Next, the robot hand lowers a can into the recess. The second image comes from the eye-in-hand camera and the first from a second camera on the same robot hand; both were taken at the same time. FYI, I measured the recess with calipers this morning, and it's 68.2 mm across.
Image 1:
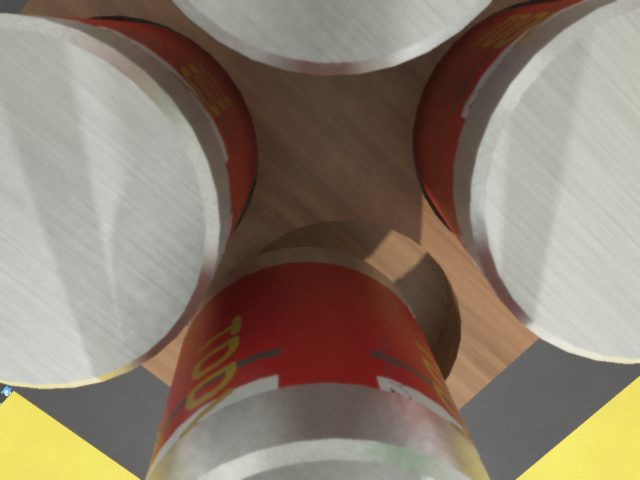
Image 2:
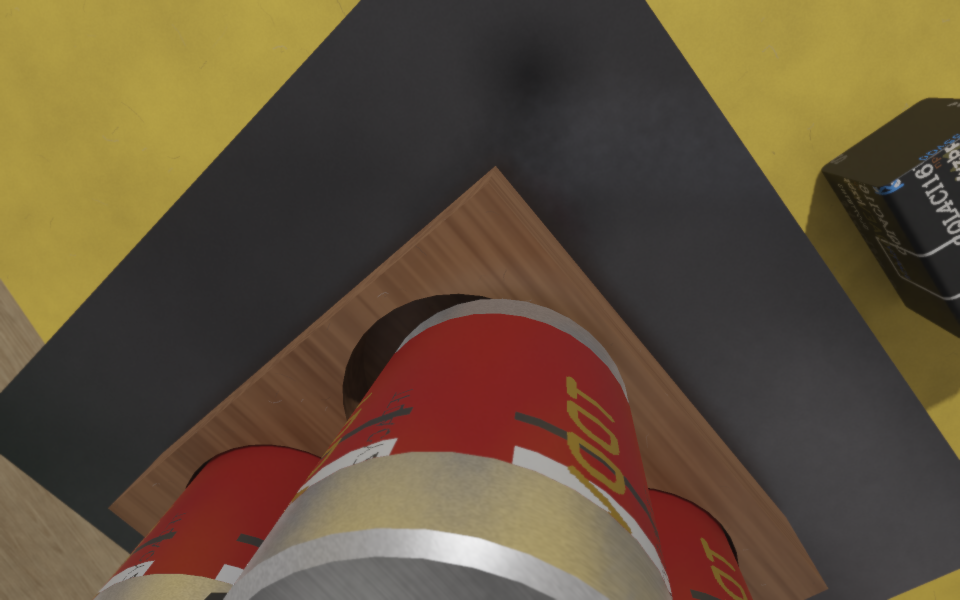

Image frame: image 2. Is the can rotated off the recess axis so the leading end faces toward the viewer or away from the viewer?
away
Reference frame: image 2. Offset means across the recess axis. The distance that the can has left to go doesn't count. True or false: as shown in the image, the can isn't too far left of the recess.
True
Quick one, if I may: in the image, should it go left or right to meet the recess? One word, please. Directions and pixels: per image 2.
left
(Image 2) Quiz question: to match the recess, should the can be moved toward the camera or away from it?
Away from it
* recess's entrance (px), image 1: (342, 335)
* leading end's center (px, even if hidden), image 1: (302, 353)
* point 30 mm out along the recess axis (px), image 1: (346, 391)
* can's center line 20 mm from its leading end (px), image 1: (306, 394)
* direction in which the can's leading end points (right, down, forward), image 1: [-0.08, -0.34, 0.94]
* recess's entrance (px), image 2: (462, 407)
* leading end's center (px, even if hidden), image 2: (502, 411)
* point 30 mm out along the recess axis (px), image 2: (447, 480)
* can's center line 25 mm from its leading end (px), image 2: (491, 469)
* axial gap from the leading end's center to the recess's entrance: 4 mm
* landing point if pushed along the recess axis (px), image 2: (503, 402)
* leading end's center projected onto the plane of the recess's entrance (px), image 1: (303, 346)
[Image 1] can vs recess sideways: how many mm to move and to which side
11 mm, right
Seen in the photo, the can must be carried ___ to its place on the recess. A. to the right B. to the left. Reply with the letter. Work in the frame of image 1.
A
